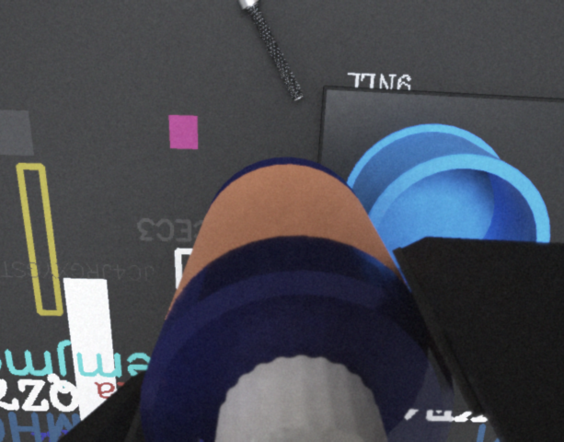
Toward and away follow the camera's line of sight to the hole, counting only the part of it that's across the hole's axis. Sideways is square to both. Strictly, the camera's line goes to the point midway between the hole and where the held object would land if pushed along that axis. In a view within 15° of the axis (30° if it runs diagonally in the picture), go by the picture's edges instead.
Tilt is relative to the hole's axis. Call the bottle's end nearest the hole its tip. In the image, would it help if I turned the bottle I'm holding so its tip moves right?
Yes
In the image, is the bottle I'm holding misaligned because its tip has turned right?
No
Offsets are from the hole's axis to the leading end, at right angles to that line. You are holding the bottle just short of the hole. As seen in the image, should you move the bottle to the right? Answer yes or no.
Yes
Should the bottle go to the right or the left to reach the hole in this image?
The right
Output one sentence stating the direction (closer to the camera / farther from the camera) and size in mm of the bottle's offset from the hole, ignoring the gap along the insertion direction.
The bottle is 20 mm closer to the camera.
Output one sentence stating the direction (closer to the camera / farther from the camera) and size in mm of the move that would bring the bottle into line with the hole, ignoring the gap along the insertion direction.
Move it 20 mm farther from the camera.
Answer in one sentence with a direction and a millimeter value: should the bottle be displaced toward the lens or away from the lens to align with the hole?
It should be displaced 20 mm away from the lens.
